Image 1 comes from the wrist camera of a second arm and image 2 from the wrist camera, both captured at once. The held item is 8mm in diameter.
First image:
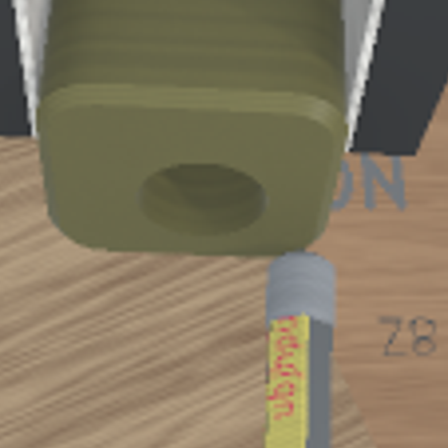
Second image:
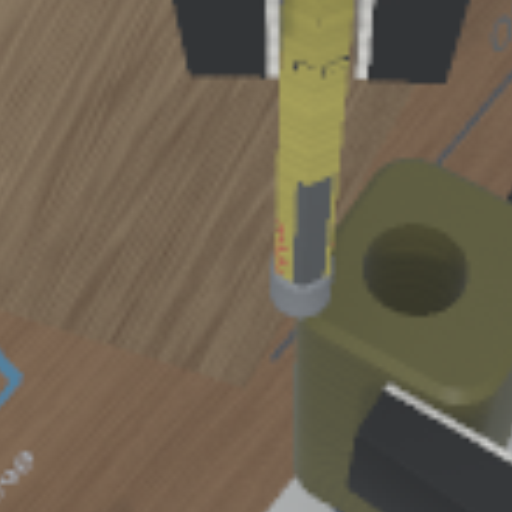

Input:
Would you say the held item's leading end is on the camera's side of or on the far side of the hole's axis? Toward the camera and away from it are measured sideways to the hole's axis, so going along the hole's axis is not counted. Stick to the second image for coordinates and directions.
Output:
Camera's side
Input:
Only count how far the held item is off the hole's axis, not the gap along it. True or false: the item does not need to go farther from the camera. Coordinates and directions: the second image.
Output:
False
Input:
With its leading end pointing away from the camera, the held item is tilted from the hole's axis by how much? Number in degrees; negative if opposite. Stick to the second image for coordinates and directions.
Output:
-2
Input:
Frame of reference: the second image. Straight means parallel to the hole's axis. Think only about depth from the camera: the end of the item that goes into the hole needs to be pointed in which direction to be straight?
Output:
Away from the camera
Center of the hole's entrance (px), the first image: (202, 201)
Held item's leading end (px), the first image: (301, 263)
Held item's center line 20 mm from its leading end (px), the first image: (297, 421)
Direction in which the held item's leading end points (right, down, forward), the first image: [0.06, -0.86, 0.51]
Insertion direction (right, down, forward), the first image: [0.03, -0.86, 0.51]
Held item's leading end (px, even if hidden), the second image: (300, 295)
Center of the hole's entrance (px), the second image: (415, 269)
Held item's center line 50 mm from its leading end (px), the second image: (314, 52)
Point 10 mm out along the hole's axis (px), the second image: (421, 231)
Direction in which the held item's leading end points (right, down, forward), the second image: [-0.05, 0.57, 0.82]
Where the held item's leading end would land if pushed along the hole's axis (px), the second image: (300, 298)
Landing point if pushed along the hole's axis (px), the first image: (301, 256)
